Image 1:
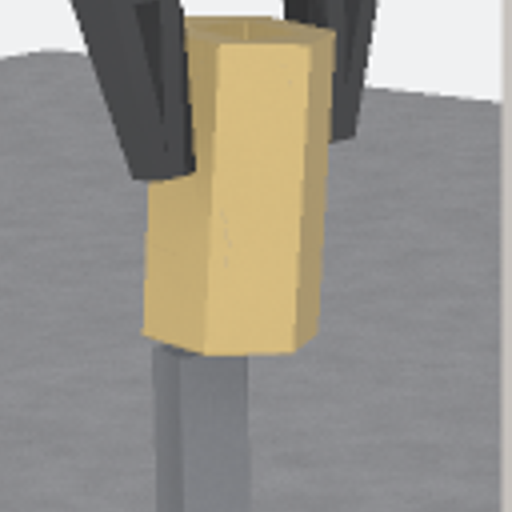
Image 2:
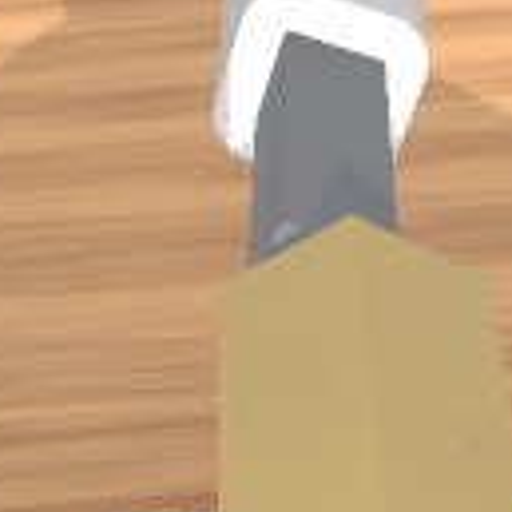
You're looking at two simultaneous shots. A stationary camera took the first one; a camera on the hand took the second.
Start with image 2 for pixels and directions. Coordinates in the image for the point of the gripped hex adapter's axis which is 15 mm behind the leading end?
(364,468)
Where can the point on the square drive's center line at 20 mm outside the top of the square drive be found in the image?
(322,444)
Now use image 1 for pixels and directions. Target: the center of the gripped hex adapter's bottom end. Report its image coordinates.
(230,336)
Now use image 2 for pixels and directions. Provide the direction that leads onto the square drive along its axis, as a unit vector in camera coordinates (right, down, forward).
[-0.03, -0.61, 0.79]
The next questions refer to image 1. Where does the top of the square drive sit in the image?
(199,347)
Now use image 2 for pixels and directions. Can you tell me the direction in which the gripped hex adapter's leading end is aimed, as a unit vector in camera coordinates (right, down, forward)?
[-0.06, -0.66, 0.75]
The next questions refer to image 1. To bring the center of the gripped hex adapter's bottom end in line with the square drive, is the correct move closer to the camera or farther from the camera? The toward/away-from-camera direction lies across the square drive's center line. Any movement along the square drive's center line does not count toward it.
Farther
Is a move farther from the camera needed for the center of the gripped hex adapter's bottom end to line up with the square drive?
Yes
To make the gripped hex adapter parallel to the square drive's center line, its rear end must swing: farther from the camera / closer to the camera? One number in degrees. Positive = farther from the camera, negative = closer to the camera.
+1
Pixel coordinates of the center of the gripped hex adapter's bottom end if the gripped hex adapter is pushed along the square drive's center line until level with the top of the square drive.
(230,348)
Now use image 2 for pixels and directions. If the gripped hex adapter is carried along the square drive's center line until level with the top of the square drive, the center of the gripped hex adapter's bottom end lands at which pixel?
(352,333)
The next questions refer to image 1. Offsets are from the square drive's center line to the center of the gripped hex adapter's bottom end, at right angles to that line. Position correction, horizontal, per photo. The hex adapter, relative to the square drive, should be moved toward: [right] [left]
Left
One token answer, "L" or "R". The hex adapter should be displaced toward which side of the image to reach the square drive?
L
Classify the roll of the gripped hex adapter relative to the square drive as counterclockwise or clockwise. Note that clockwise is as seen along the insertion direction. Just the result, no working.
Counterclockwise
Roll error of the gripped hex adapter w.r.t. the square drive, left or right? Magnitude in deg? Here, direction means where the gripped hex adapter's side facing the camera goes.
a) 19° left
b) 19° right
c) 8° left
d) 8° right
b
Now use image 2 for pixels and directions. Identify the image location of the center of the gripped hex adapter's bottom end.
(352,343)
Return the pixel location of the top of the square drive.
(321,293)
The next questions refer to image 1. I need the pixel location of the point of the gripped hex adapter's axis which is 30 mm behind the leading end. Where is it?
(242,97)
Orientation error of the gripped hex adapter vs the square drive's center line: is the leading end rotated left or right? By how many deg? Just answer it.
Left, 4°
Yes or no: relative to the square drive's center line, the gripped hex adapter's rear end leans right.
Yes
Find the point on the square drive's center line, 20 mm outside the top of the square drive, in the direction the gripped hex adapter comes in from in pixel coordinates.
(194,188)
